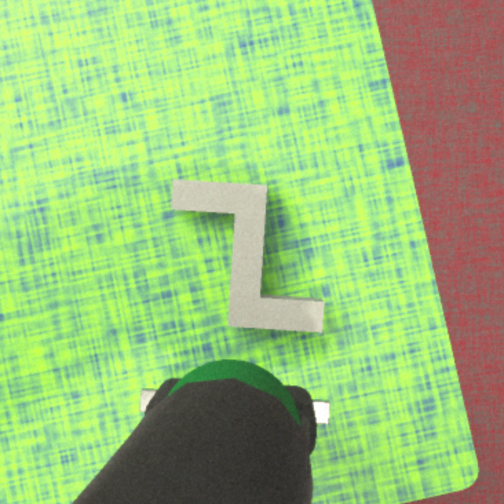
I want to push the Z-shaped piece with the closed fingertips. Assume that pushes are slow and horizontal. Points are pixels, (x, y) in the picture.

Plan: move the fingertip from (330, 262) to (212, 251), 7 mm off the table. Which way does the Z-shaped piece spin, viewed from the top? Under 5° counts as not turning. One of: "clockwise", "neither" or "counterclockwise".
neither
